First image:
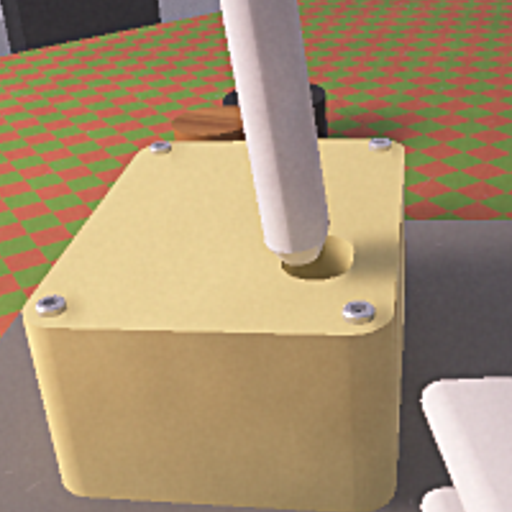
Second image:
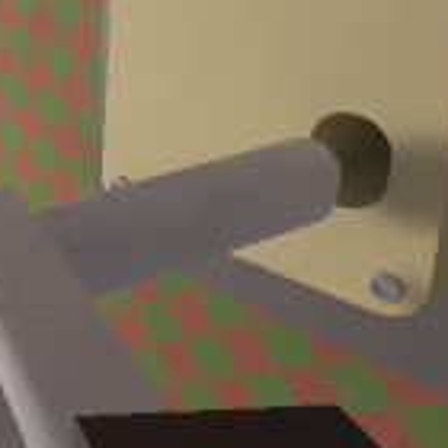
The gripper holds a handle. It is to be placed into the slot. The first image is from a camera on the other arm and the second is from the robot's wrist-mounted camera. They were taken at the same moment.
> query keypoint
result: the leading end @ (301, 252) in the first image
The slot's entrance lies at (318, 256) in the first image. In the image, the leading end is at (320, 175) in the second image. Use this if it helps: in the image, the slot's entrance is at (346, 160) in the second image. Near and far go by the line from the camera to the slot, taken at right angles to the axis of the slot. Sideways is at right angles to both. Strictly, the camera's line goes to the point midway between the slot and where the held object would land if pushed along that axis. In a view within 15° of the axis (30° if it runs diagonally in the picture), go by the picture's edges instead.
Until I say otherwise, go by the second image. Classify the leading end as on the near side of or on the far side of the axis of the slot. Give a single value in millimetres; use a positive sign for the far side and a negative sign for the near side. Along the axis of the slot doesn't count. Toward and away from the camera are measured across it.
+3.7
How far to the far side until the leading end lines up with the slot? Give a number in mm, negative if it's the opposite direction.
-3.7
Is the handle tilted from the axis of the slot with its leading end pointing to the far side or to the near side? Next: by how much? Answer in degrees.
Near side, 4.0°
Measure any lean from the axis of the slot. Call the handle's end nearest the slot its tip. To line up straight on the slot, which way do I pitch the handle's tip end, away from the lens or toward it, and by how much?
Away from the lens, 4.0°
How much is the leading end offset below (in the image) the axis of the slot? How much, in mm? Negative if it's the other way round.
+0.5
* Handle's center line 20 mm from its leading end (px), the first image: (283, 146)
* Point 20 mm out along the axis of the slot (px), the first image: (312, 152)
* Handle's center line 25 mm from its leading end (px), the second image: (215, 207)
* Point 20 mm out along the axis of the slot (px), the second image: (275, 189)
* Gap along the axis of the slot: 2.4 mm
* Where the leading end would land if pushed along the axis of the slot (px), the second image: (328, 171)
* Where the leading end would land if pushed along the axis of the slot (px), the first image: (302, 264)
